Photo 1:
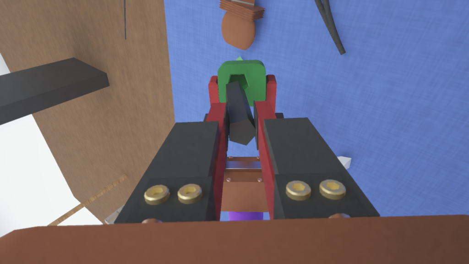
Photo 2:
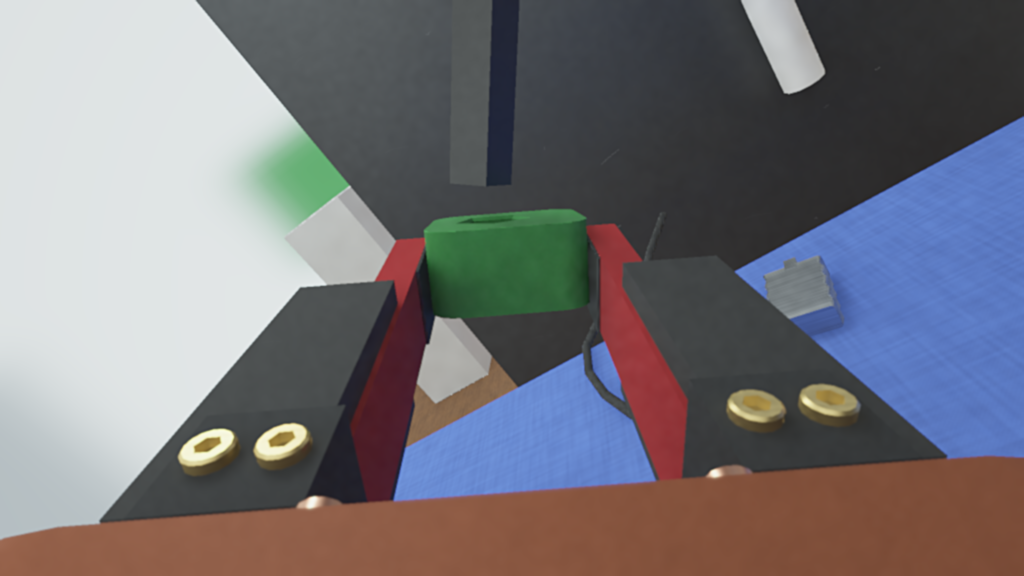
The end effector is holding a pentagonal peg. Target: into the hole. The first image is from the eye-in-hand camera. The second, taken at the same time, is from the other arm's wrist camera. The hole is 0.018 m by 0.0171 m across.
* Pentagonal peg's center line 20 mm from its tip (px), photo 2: [481, 104]
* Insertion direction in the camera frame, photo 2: [0.07, 0.97, 0.23]
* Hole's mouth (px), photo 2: [492, 219]

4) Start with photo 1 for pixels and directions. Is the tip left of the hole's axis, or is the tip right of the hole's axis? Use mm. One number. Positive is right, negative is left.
-3

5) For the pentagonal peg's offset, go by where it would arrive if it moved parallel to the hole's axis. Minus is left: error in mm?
-3 mm
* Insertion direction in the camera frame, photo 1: [0.06, -0.41, 0.91]

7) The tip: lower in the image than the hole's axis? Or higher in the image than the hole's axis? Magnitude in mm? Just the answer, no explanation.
3 mm lower

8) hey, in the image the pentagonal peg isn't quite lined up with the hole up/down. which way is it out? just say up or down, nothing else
down
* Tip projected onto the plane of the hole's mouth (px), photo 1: [234, 87]
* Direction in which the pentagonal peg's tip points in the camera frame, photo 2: [-0.05, 0.96, 0.27]

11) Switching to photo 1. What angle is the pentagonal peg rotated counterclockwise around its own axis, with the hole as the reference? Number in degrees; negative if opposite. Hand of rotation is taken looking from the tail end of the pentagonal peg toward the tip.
13

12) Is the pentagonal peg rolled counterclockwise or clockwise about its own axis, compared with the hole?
Counterclockwise
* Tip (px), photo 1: [234, 90]
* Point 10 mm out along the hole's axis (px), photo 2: [489, 182]
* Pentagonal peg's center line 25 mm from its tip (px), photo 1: [236, 100]

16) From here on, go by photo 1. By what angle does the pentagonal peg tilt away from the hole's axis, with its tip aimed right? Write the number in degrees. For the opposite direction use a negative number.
-7

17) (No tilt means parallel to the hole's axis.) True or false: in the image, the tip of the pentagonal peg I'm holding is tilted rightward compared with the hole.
False
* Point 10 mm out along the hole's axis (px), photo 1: [237, 86]
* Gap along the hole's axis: 10 mm
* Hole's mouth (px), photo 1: [238, 83]

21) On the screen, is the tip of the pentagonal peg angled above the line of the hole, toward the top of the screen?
Yes

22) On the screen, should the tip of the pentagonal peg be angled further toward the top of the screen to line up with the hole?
No
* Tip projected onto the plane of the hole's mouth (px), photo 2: [482, 221]
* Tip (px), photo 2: [478, 183]
